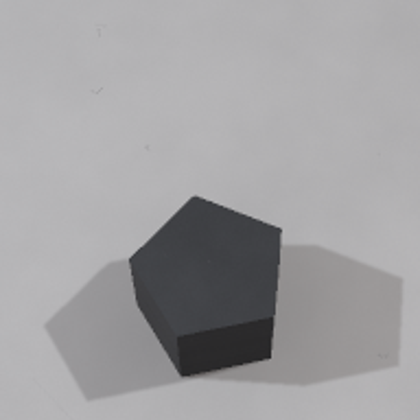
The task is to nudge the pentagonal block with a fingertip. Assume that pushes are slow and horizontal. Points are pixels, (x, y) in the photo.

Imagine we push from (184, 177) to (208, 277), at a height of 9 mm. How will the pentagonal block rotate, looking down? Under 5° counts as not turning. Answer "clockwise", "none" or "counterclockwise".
none
